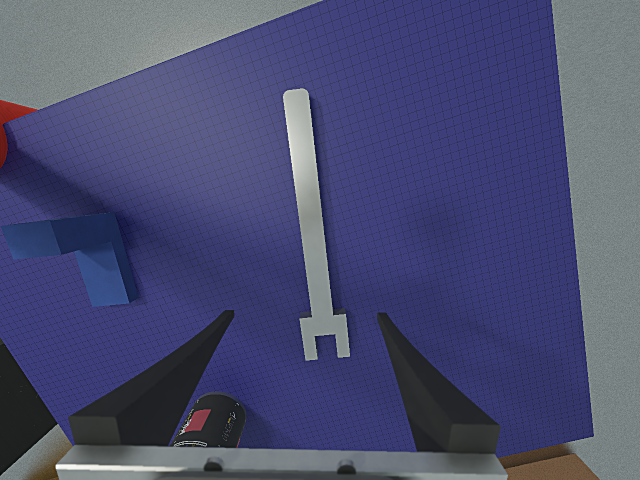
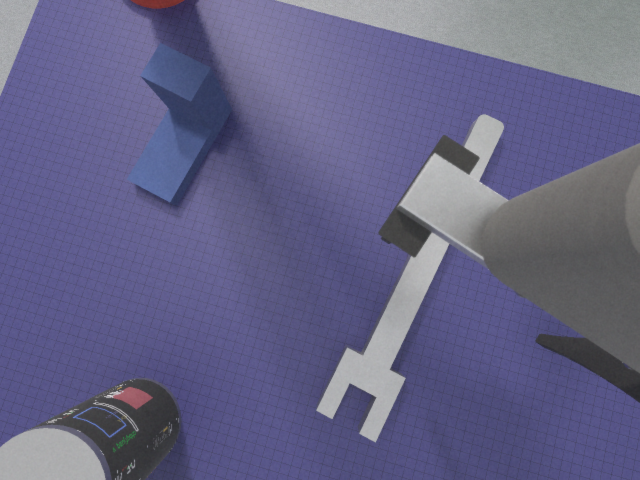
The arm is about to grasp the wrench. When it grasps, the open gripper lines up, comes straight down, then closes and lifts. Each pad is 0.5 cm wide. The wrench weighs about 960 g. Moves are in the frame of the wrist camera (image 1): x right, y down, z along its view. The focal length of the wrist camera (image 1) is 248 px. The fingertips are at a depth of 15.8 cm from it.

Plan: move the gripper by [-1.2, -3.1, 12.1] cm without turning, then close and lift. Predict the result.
It's held firmly, and lifts cleanly.

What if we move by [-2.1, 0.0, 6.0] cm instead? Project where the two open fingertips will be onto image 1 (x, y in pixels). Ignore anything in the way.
[233, 292] and [337, 294]

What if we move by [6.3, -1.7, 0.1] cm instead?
[333, 286] and [476, 288]

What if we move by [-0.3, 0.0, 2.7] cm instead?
[242, 302] and [364, 304]

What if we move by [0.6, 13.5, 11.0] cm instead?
[274, 407] and [358, 409]

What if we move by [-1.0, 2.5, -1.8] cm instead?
[205, 366] and [366, 369]

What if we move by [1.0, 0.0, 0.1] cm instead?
[250, 312] and [391, 314]

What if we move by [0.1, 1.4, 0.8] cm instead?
[240, 330] and [376, 333]

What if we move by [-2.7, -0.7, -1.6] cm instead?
[177, 309] and [336, 311]
